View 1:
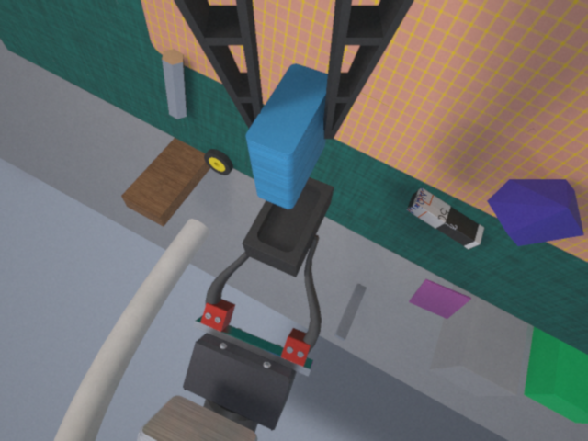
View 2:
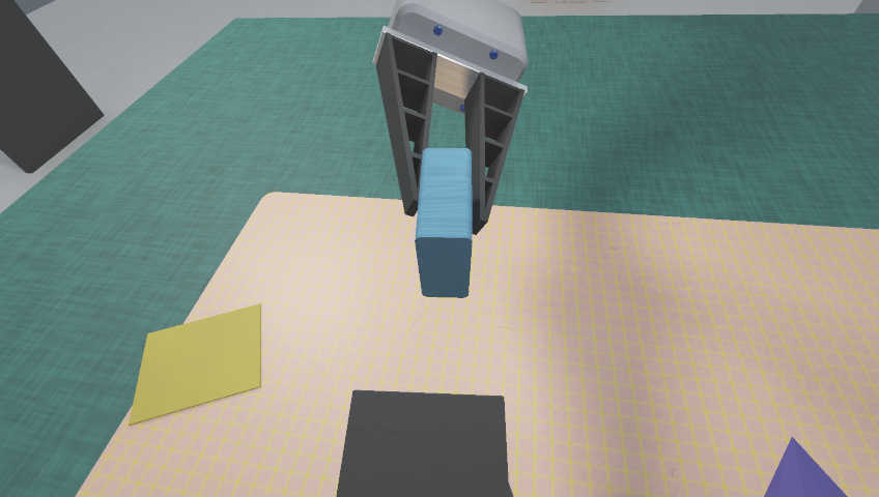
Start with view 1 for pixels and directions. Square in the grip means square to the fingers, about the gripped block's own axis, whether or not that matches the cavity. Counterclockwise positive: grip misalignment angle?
-25°
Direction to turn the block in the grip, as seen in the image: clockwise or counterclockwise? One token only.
counterclockwise
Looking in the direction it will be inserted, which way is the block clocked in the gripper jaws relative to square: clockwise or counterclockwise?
Clockwise
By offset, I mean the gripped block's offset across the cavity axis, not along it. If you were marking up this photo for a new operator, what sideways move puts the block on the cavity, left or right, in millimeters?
Left, 2 mm
